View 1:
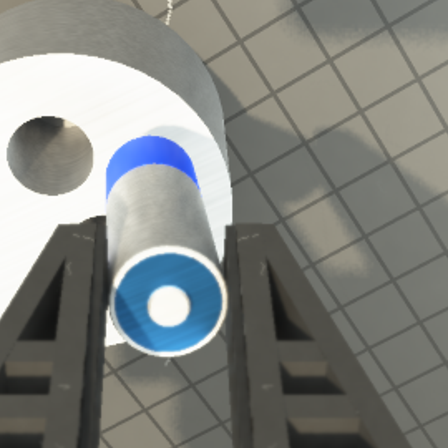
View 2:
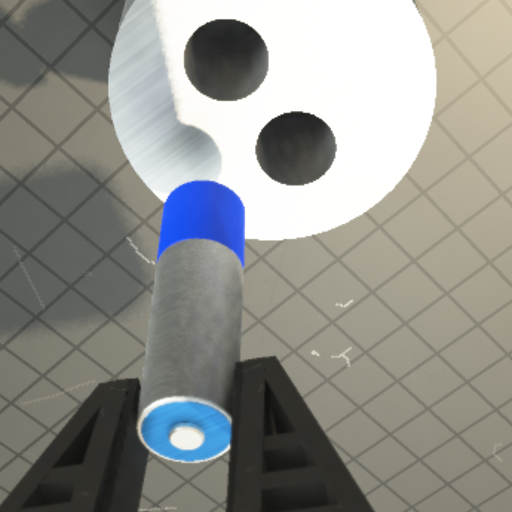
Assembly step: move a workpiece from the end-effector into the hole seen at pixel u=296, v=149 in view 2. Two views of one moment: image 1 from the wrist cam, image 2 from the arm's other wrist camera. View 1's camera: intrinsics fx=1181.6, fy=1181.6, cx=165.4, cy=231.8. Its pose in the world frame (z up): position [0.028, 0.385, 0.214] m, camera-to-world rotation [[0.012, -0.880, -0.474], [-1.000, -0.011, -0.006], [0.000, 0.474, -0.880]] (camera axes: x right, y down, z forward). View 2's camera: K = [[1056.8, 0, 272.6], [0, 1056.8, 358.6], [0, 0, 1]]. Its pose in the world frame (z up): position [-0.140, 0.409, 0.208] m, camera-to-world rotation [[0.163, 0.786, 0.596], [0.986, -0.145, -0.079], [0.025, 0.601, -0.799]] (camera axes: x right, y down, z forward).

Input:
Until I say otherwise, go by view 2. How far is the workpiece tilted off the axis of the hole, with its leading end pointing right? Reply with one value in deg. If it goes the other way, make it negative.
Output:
2
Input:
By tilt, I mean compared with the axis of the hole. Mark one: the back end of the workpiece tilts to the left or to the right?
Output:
left
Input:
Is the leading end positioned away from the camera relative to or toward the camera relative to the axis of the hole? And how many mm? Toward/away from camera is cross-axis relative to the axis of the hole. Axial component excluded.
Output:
Away, 5.2 mm
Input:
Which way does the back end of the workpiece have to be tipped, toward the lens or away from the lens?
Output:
Toward the lens
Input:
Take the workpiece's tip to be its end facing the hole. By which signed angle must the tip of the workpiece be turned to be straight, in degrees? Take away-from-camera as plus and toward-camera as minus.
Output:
+9°
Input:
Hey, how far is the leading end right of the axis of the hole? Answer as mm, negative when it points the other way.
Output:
-16.4
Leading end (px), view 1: [150, 178]
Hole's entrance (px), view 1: [50, 156]
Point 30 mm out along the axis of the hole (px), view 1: [32, 241]
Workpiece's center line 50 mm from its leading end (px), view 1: [168, 303]
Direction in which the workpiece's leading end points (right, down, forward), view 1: [-0.06, -0.34, 0.94]
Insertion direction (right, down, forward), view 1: [0.00, -0.47, 0.88]
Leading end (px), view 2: [204, 212]
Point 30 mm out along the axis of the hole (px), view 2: [304, 233]
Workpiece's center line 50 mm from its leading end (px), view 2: [186, 432]
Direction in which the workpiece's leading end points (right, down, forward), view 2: [0.01, -0.72, 0.70]
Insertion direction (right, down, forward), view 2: [-0.02, -0.60, 0.80]
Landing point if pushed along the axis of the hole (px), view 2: [206, 176]
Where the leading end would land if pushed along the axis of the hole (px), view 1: [151, 144]
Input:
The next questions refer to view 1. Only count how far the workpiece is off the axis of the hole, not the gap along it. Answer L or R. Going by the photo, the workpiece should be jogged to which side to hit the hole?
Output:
L
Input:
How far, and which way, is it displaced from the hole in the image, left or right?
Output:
16.6 mm right
